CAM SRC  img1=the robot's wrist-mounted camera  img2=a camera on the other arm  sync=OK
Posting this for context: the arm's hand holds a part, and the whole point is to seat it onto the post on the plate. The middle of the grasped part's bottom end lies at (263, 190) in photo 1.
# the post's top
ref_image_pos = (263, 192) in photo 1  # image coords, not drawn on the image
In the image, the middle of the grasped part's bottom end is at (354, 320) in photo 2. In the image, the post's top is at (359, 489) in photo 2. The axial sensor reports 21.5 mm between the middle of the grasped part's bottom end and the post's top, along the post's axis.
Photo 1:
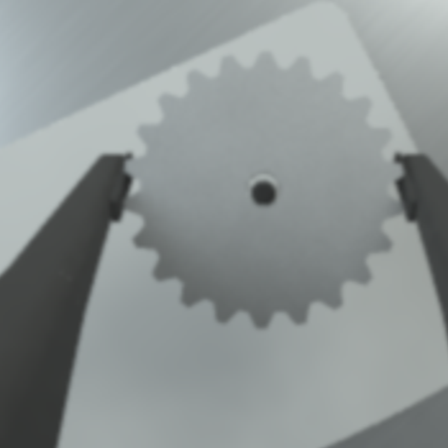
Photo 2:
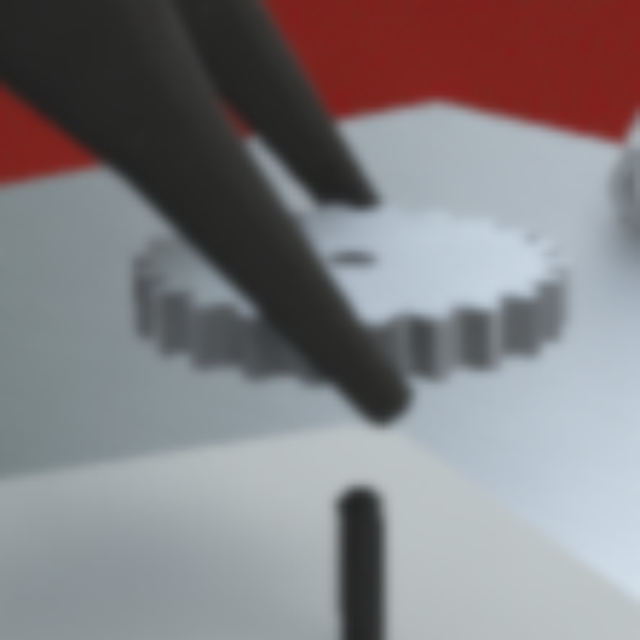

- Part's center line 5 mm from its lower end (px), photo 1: (263, 189)
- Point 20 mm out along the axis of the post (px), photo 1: (263, 190)
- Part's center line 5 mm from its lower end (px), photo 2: (353, 279)
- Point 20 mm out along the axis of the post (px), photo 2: (356, 332)
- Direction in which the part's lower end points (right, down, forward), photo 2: [-0.06, 0.92, 0.39]
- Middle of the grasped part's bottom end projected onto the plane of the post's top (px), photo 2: (358, 489)
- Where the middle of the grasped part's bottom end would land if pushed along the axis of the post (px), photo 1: (263, 193)

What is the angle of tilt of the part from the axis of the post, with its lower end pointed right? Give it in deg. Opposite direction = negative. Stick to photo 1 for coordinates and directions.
0
